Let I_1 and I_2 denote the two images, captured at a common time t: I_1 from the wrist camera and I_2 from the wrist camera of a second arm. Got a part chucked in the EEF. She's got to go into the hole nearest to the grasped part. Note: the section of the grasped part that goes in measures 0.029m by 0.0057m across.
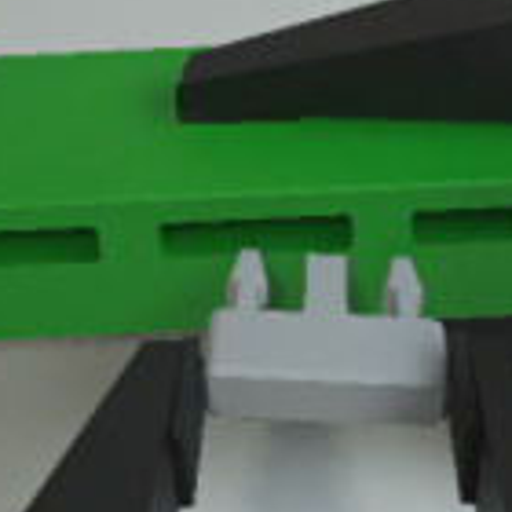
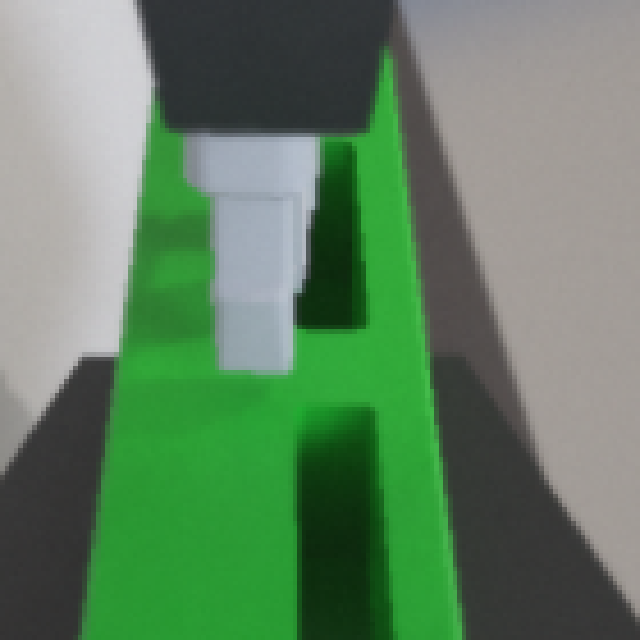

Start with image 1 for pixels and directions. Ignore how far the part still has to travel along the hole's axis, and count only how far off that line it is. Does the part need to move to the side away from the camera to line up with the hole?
No
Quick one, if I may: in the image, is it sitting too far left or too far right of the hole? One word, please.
right
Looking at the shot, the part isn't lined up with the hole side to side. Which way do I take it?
Left
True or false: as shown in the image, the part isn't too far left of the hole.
True
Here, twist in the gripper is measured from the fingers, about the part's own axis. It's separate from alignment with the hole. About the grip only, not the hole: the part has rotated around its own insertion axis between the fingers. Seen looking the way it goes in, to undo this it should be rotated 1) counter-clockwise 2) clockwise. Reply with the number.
1
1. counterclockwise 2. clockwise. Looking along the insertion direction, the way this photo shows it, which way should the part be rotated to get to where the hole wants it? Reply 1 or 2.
1
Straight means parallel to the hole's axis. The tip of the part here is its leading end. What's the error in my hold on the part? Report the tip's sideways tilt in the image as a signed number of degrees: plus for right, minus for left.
1.5°
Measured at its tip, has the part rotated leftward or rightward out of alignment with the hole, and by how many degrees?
Rightward, 1.5°
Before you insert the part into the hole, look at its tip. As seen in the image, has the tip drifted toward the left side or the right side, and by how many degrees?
The right side, 1.5 degrees
